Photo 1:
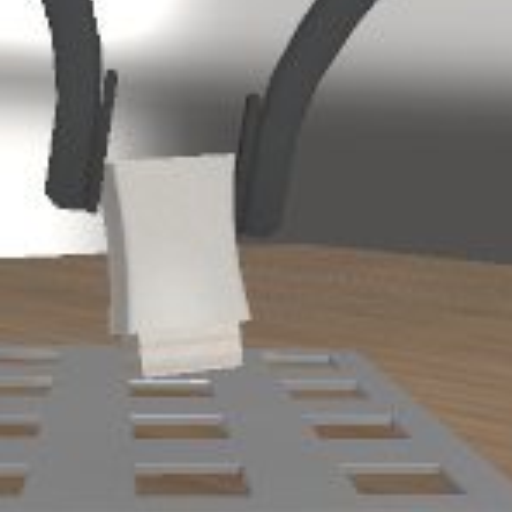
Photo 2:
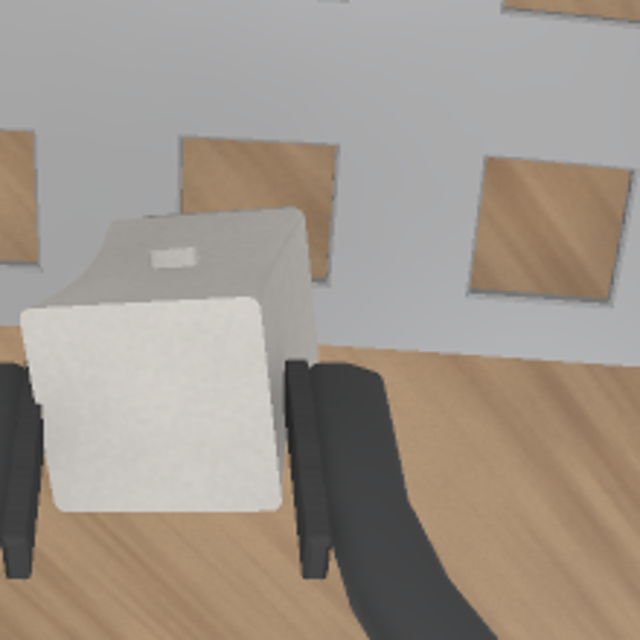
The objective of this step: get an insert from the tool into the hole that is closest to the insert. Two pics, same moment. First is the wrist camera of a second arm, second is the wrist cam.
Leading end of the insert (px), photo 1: (182, 370)
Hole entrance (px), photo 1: (191, 478)
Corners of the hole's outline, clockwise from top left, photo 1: (135, 463), (239, 463), (251, 494), (136, 495)
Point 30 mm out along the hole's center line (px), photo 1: (197, 306)
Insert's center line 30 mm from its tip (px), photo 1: (165, 196)
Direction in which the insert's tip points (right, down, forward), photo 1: [0.10, 0.99, -0.05]
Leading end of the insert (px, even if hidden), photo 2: (228, 281)
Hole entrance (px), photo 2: (255, 213)
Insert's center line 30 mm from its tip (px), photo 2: (165, 386)
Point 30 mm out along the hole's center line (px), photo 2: (241, 329)
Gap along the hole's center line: 19.0 mm
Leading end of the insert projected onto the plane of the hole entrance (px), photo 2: (238, 213)
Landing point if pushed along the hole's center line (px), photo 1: (178, 478)

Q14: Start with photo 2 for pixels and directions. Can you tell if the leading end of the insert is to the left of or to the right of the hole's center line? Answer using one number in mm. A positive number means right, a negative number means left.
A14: -2.2

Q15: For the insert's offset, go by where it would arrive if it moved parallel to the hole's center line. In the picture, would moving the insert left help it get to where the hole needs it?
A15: No

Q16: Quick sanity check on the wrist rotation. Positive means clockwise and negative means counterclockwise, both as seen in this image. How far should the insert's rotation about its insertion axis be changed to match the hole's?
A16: 10°

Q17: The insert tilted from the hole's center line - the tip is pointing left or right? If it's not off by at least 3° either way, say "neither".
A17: Right

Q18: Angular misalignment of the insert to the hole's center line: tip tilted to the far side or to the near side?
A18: Far side

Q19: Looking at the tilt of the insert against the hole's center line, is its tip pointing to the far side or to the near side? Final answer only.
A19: Far side

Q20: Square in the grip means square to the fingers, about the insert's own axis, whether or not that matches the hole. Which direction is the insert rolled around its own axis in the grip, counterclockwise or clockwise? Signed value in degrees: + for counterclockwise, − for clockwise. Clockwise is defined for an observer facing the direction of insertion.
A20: 8

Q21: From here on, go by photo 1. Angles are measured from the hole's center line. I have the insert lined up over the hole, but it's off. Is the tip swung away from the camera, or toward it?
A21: Toward the camera.
